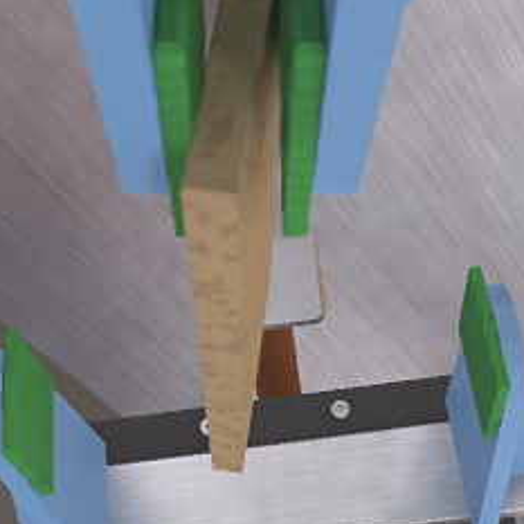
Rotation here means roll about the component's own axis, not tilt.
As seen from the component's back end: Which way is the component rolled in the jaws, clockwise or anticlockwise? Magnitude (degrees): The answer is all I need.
Clockwise, 8°
